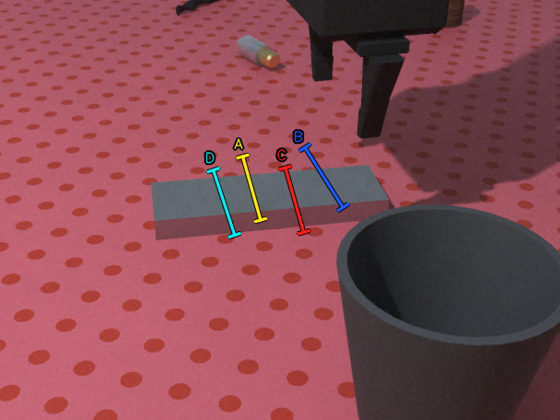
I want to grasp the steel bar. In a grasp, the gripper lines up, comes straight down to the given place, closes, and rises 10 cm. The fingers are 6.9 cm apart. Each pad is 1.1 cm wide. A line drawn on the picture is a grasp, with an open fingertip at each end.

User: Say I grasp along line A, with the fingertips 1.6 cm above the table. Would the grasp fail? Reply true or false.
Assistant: true
